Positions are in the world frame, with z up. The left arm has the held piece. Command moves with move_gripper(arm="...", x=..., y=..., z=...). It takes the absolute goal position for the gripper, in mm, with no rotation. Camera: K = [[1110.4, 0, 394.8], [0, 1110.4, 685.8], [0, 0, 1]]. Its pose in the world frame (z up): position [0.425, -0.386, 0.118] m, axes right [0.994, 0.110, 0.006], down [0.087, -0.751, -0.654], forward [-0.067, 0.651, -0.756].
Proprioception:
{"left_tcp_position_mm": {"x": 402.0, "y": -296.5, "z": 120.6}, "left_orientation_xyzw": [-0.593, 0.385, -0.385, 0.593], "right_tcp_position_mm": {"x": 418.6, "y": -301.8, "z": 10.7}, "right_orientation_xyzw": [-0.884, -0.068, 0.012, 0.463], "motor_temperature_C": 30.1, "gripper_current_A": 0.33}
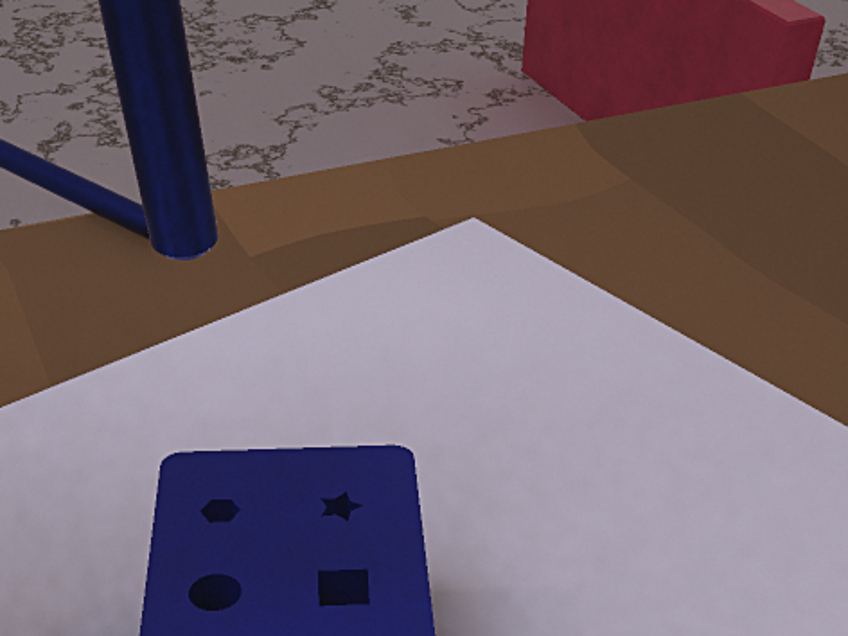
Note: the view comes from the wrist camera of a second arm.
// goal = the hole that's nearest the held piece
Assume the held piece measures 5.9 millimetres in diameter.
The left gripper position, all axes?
{"x": 402.0, "y": -296.5, "z": 120.6}

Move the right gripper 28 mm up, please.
move_gripper(arm="right", x=418.6, y=-301.8, z=38.7)
